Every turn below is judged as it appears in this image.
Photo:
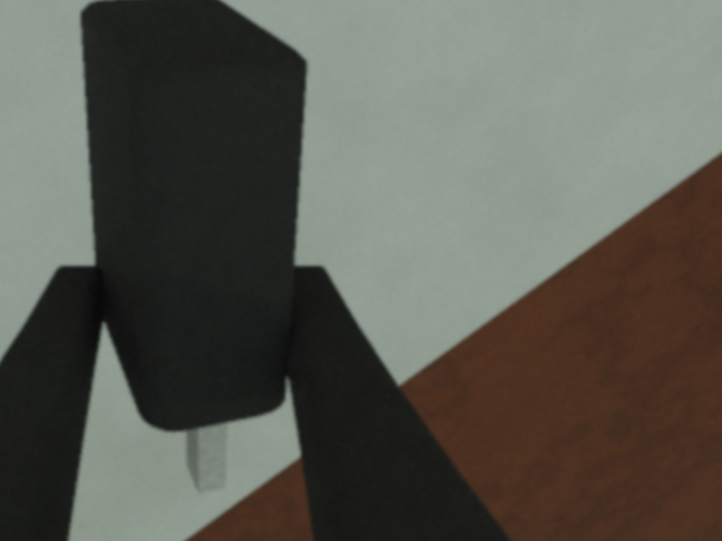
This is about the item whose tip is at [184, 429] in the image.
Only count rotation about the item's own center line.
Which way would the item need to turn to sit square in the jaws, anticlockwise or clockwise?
clockwise
